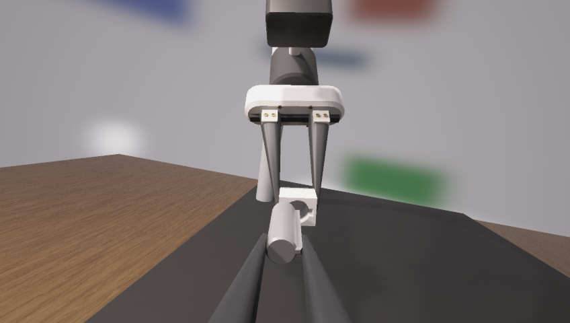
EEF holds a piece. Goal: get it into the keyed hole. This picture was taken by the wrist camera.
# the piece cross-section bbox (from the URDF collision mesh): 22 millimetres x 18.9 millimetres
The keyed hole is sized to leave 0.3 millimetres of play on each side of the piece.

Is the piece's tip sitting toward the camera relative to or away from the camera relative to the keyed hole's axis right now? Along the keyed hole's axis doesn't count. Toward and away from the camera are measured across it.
toward
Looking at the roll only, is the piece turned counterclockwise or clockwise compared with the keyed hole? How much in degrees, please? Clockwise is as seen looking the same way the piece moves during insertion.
counterclockwise, 3°
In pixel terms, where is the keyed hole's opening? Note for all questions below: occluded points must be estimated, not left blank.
(297, 211)
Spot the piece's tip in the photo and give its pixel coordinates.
(283, 212)
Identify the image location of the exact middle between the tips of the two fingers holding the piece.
(284, 239)
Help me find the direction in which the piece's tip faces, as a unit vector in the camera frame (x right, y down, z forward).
[0.03, -0.23, 0.97]
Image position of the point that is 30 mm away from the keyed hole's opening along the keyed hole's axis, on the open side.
(298, 230)
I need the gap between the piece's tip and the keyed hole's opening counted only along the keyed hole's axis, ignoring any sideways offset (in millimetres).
5.8 mm
